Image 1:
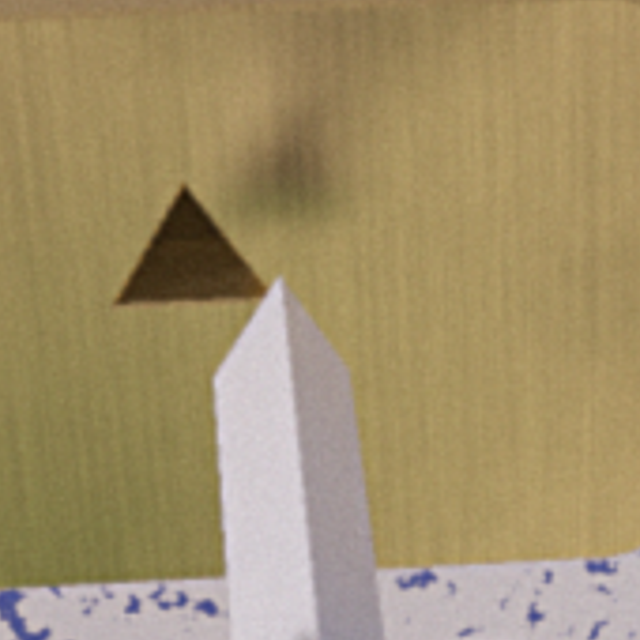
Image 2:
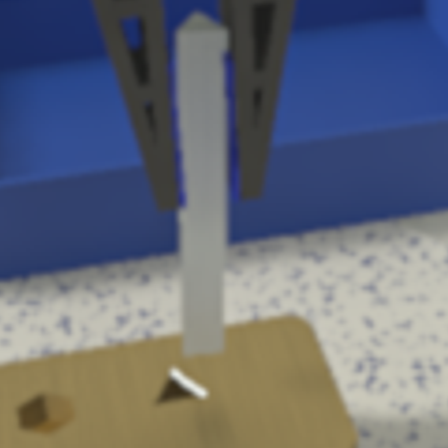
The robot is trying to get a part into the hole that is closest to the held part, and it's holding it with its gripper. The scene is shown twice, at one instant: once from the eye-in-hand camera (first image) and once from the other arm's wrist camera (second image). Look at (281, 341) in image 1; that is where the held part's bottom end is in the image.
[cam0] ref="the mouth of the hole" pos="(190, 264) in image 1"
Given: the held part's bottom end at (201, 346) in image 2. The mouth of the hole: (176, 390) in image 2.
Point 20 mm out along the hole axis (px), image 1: (177, 460)
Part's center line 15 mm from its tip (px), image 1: (297, 497)
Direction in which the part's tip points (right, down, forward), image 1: [-0.15, -0.51, 0.85]
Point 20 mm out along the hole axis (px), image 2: (167, 307)
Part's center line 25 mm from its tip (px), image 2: (201, 233)
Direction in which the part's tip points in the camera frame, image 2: [-0.03, 0.75, 0.67]
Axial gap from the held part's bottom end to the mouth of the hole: 9 mm
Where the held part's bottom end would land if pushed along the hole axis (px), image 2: (204, 383)
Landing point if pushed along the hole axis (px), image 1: (282, 256)
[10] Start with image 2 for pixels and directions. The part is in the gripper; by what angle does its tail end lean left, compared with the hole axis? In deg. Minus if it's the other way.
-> -3.7
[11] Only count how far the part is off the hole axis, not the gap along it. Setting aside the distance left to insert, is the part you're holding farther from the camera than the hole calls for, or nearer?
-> Farther
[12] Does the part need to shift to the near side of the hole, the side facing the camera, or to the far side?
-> near
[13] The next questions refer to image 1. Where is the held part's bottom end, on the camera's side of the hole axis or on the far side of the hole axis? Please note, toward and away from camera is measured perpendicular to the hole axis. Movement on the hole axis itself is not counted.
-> Camera's side
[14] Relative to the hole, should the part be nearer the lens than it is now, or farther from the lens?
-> Farther
